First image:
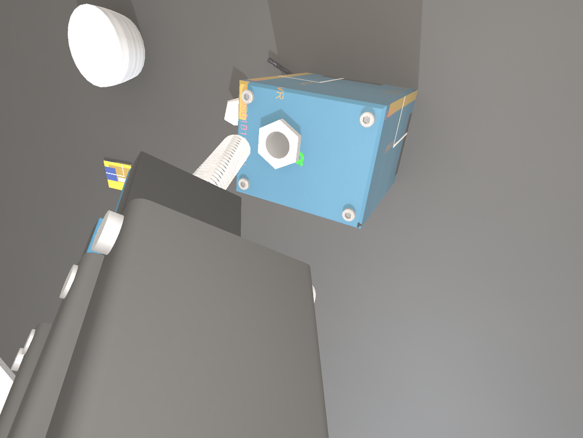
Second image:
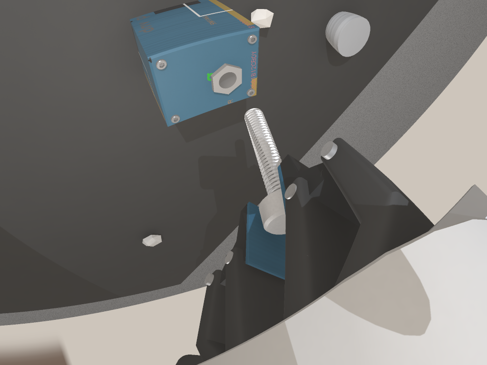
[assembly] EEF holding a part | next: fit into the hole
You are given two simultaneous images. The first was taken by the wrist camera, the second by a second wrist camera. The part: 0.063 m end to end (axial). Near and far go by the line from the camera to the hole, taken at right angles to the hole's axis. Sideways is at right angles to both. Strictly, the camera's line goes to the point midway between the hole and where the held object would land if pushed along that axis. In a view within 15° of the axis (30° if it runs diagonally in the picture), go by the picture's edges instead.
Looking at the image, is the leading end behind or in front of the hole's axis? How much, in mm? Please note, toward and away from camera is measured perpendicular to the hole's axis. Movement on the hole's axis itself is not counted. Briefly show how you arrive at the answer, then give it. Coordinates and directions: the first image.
The first image: leading end at [236, 147], hole at [277, 145]
The second image: leading end at [253, 115], hole at [227, 80]
Let g be the gap along the axis, d the offset away from the first image's camera, and s the offset downward in the first image
s ≈ -4.6 mm
In the first image it looks 13.0 mm out along the axis: 0.52 g + 0.86 d + 0.03 s = 13.0
In the second image it looks 22.1 mm out along the axis: 0.67 g - 0.02 d - 0.75 s = 22.1
Solving: g = 27.8 mm, d = -1.5 mm
Final answer: In front, 1.5 mm

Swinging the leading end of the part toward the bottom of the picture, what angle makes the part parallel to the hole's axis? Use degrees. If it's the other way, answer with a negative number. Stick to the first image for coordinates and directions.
14

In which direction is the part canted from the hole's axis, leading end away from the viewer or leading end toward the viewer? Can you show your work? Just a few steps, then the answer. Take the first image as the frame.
Leading end at [236, 147]
20 mm back along its center line: [216, 173]
If it were straight, that would be at [198, 162]
The difference has a component of 10.2 px toward the viewer
At about 2.55 px/mm, that's 10.2 / 2.55 = 4.0 mm
Its rear end leans asin(4.0 / 20) = 12° that way, so its leading end points away from the viewer
Final answer: Away

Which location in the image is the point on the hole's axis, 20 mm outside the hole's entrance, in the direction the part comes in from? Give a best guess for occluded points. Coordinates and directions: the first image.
[251, 156]

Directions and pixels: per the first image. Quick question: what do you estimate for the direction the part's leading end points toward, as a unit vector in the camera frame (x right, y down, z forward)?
[0.18, -0.53, 0.83]

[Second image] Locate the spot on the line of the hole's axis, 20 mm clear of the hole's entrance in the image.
[244, 100]

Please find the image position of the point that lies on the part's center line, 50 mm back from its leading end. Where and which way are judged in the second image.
[280, 194]

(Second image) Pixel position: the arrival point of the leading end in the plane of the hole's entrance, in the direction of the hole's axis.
[229, 86]

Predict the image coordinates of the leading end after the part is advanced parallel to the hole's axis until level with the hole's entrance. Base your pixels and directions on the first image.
[276, 133]

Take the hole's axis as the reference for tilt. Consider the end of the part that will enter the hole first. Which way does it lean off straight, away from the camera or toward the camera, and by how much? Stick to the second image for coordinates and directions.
Away from the camera, 14°

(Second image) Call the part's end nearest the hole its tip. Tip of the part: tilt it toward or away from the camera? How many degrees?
Toward, 14°
